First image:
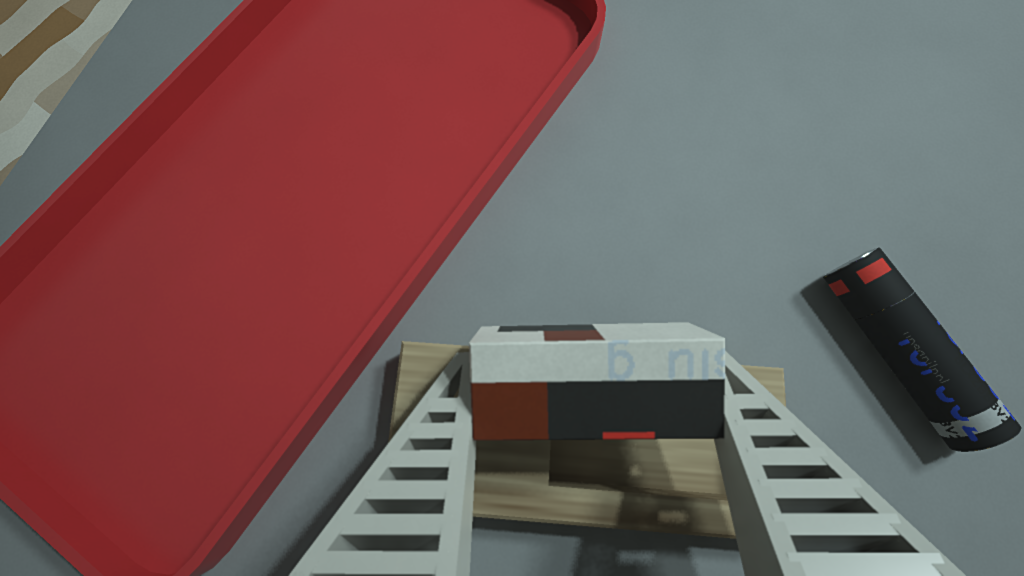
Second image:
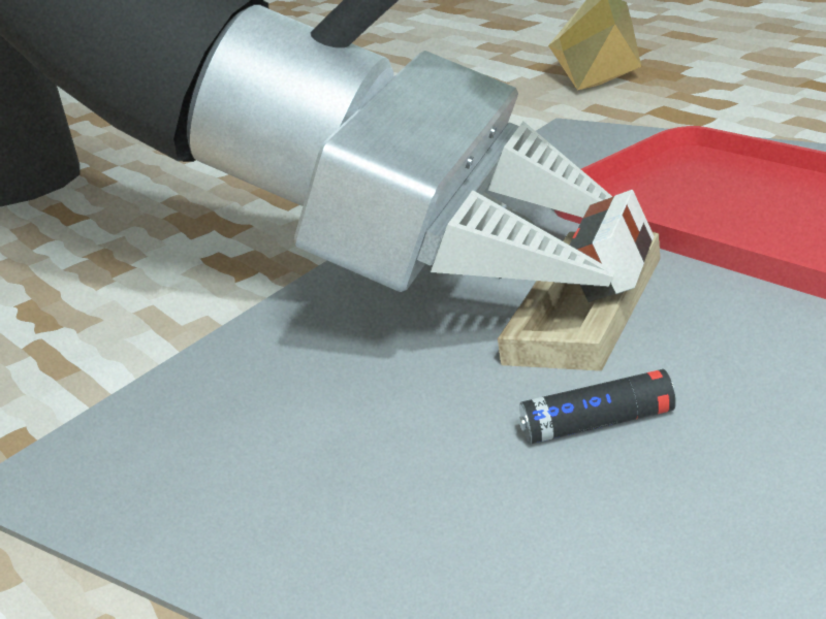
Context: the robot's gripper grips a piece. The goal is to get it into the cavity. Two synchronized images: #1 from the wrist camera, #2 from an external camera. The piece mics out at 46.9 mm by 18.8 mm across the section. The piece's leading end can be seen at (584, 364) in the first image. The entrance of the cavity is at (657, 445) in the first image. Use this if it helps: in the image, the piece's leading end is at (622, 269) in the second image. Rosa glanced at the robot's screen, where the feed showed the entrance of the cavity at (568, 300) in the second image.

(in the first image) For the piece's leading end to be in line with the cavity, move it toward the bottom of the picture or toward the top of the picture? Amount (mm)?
down, 18.1 mm
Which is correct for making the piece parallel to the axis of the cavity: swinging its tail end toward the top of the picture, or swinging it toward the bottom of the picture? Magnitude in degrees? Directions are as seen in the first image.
up, 19°
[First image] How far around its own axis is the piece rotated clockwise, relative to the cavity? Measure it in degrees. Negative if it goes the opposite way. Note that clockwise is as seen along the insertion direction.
-5
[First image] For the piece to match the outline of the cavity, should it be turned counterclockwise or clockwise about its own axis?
clockwise
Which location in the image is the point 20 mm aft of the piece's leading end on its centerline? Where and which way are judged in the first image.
(595, 388)
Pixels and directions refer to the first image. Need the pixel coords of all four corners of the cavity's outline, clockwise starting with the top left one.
(553, 391), (763, 406), (769, 503), (548, 485)
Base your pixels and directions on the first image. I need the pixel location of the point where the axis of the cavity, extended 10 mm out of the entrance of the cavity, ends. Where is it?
(670, 448)
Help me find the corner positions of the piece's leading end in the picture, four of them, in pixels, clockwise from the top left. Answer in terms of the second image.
(611, 252), (654, 237), (635, 288), (588, 303)
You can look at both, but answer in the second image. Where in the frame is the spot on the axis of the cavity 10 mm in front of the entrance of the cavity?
(565, 276)
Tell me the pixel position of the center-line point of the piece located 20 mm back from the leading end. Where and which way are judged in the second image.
(601, 224)
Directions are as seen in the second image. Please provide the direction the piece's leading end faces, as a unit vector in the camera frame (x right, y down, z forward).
[0.44, 0.85, 0.28]
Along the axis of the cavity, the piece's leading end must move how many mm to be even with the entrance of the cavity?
4.7 mm
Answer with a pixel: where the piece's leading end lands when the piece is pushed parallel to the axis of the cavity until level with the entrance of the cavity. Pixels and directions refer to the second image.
(623, 280)
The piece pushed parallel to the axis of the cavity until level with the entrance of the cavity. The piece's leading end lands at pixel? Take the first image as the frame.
(581, 366)
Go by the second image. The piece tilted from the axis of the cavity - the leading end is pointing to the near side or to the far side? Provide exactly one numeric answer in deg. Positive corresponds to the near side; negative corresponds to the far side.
+6
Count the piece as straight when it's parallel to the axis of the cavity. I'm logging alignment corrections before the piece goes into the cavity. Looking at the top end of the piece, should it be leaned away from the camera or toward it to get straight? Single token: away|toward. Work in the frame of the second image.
toward
